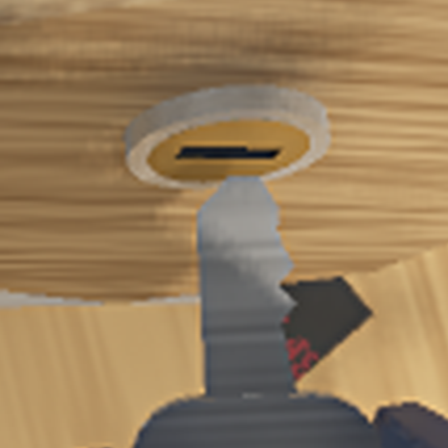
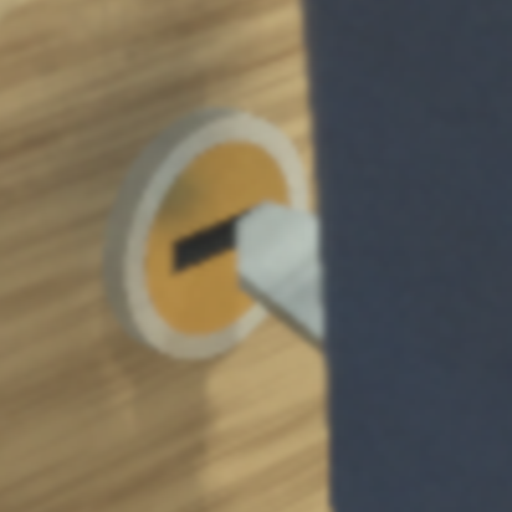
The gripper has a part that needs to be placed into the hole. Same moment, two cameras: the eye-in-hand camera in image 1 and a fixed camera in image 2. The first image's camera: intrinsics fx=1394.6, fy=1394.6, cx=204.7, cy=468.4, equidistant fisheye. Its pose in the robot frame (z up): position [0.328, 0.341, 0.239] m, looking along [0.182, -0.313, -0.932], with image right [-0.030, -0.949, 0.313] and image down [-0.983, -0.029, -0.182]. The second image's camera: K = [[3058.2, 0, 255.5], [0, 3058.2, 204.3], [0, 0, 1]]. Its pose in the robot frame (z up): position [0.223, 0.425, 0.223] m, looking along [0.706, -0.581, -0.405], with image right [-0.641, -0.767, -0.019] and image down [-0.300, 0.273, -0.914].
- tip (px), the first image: [243, 175]
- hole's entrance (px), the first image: [228, 152]
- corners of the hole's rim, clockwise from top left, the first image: [183, 145], [283, 148], [272, 159], [174, 157]
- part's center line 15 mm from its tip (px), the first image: [251, 349]
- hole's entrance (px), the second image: [218, 238]
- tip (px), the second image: [250, 220]
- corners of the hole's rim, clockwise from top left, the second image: [171, 241], [264, 201], [265, 235], [172, 275]
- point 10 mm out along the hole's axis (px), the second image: [320, 279]
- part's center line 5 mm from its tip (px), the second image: [301, 260]
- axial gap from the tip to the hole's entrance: 0.003 m
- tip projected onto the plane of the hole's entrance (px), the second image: [219, 207]
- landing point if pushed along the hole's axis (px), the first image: [239, 142]

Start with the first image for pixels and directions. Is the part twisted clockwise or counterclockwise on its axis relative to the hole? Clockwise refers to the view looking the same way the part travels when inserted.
counterclockwise

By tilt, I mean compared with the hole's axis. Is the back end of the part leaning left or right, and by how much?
Left, 5°

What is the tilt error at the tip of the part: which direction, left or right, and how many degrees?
Right, 5°

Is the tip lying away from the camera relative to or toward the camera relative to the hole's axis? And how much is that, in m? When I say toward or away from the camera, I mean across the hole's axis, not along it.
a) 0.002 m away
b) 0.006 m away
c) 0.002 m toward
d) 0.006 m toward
c

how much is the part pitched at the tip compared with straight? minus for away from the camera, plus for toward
+20°

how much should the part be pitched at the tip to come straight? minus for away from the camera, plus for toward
-20°
